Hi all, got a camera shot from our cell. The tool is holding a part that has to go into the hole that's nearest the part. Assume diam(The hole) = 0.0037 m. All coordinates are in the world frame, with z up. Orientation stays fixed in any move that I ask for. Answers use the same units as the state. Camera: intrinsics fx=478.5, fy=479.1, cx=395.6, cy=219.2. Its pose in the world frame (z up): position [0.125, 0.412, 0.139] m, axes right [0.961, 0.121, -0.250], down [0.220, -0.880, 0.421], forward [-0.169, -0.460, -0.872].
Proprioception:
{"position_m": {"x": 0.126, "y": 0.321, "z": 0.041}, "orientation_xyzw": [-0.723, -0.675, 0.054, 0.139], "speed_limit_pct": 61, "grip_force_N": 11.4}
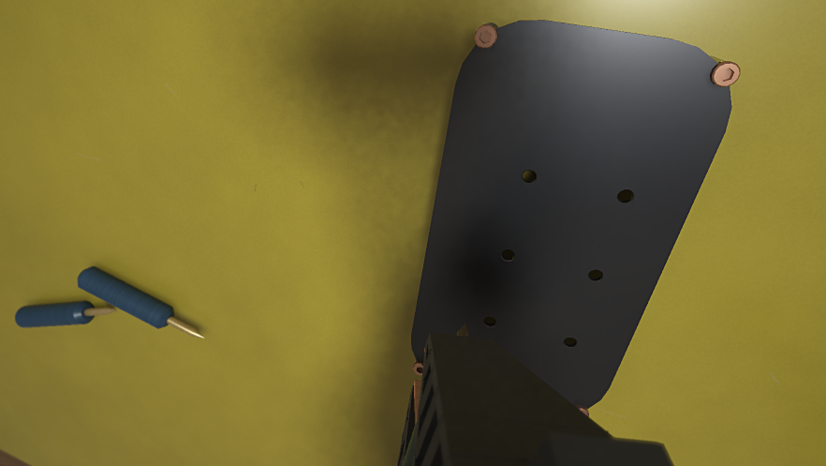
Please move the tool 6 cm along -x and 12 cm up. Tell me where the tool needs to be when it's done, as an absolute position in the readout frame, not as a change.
{"x": 0.066, "y": 0.321, "z": 0.161}

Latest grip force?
11.4 N

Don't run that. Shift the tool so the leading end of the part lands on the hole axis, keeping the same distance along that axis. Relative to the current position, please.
{"x": 0.008, "y": -0.002, "z": 0.000}
